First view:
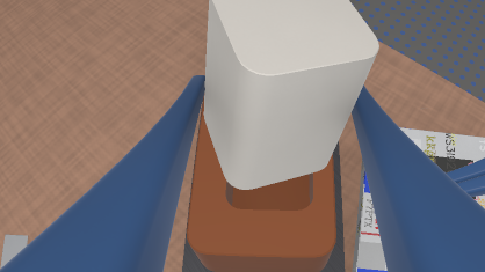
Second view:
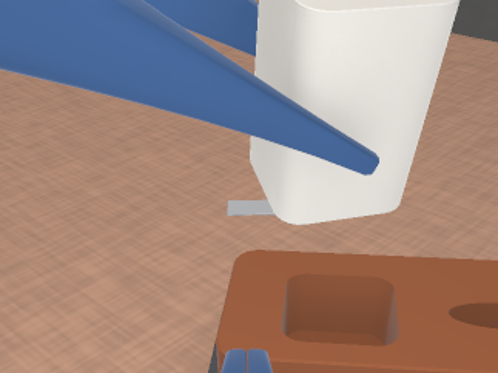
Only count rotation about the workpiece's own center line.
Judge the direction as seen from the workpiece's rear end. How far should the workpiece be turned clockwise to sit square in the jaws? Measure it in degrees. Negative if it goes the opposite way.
21
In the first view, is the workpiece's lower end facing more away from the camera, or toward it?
away
